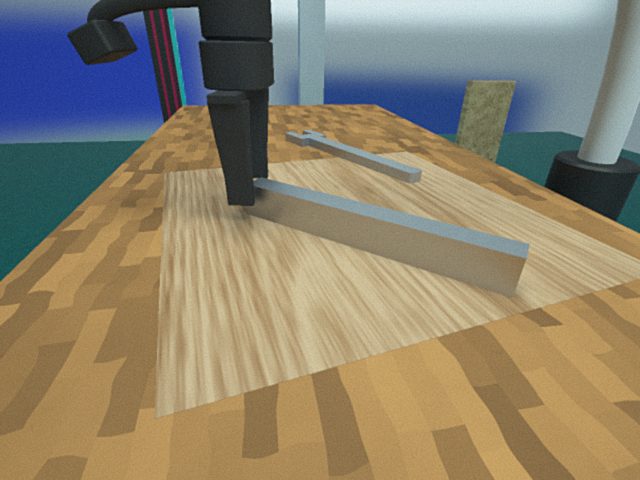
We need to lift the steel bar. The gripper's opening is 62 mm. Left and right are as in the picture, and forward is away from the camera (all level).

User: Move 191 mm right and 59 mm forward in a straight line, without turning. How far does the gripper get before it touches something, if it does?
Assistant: About 3 mm
